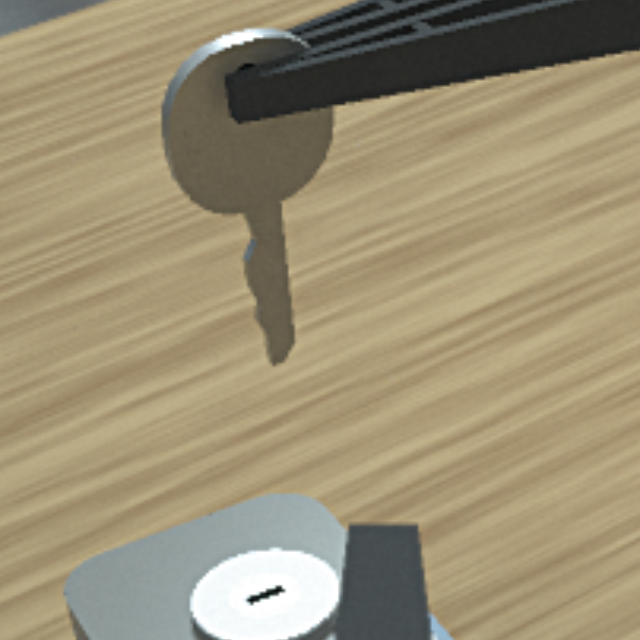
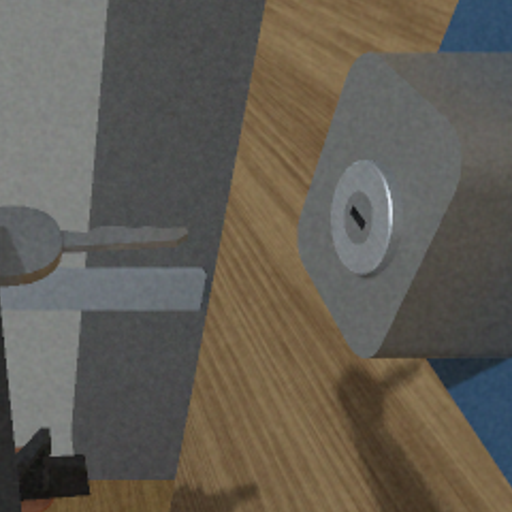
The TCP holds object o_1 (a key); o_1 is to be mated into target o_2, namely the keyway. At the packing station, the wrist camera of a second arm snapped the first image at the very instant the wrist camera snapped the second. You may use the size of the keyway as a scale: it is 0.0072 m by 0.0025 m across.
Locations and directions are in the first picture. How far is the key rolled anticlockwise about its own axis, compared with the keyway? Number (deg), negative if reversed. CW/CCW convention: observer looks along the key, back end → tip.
0.0

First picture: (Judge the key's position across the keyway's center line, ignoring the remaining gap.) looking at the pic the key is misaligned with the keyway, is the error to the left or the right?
to the right

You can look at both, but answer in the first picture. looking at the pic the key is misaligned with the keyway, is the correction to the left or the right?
to the left

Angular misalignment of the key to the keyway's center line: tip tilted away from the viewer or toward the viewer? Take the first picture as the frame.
away

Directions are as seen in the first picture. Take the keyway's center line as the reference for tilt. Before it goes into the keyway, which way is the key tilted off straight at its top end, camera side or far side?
Camera side

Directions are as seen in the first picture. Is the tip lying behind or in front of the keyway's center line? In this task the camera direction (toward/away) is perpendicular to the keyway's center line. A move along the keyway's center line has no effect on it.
behind

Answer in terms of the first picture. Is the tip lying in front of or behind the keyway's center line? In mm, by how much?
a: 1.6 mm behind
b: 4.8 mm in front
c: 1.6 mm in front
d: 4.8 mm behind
d
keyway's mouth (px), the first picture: [265, 595]
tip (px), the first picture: [276, 361]
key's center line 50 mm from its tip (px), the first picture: [242, 65]
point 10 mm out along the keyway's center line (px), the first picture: [257, 549]
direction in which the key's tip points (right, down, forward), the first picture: [0.05, 0.69, 0.72]
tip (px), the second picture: [186, 233]
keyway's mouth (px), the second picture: [357, 217]
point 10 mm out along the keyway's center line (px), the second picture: [315, 217]
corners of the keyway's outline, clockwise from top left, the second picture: [353, 204], [366, 222], [362, 231], [350, 213]
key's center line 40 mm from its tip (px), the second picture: [8, 243]
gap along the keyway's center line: 42.8 mm
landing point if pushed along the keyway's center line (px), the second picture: [377, 234]
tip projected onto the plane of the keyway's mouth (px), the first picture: [306, 572]

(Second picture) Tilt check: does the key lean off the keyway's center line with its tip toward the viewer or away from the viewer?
toward

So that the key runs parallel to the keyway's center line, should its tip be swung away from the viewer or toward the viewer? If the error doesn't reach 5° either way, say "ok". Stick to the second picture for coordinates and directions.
ok
